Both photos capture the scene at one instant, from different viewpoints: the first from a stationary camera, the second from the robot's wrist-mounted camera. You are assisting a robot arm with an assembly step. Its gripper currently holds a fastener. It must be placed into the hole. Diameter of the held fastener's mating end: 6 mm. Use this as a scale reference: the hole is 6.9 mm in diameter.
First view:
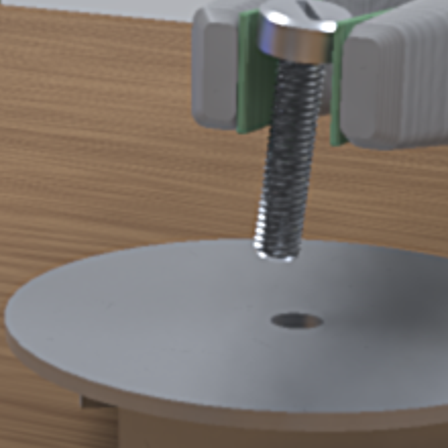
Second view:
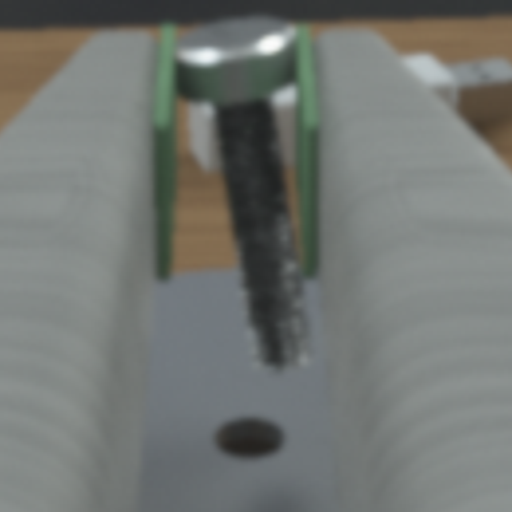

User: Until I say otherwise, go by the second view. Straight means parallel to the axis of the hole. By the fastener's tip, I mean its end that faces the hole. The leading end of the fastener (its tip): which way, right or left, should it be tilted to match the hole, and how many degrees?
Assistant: Left, 9°
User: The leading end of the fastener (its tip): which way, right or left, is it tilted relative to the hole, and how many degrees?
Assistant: Right, 9°
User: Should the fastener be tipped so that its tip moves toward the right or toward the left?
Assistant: Its tip should move toward the left.
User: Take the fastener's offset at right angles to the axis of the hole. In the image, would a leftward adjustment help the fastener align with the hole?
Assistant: Yes
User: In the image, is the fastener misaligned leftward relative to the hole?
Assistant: No
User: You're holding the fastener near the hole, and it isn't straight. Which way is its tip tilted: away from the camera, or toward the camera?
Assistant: toward
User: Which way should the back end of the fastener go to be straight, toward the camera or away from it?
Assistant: Toward the camera, by 6°.
